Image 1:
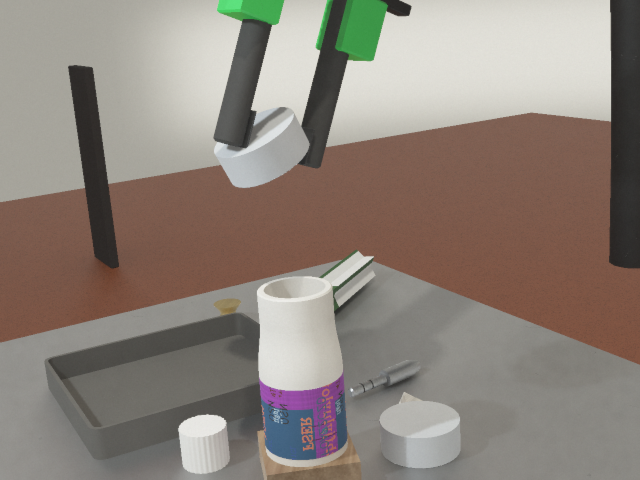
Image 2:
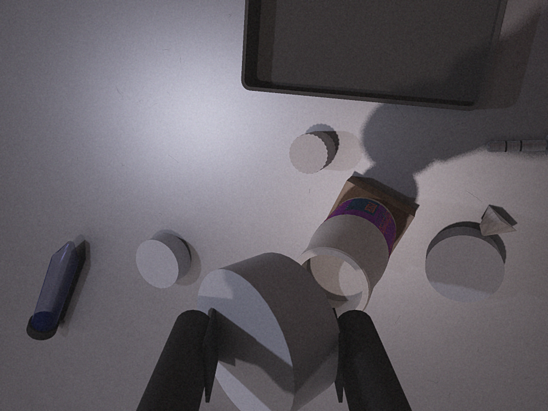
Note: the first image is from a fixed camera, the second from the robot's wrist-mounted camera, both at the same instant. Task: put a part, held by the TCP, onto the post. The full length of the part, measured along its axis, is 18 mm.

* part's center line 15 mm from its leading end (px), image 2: (248, 341)
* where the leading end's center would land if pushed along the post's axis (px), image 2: (334, 251)
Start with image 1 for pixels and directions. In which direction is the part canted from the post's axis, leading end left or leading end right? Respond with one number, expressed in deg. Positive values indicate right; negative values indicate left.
+22
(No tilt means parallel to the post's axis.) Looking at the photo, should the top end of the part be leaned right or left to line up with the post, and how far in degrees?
Right, 22°
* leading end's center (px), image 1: (270, 161)
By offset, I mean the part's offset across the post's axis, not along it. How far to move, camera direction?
16.8 mm toward the camera.
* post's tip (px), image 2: (328, 286)
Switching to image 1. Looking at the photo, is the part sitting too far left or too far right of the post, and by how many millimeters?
Too far left, 7.4 mm
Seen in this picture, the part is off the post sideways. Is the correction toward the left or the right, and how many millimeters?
Toward the right, 7.4 mm
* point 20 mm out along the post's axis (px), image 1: (291, 250)
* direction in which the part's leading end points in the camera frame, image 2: [0.74, -0.18, 0.64]
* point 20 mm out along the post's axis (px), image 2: (316, 306)
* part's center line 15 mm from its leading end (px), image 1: (256, 137)
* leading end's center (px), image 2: (285, 321)
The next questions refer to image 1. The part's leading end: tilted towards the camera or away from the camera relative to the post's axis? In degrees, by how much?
away, 14 deg
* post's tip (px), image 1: (294, 287)
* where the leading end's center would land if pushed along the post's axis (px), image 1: (279, 278)
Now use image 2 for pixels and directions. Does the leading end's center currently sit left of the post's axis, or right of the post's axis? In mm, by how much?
right, 2.1 mm
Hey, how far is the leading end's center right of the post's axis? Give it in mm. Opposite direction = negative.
+2.1
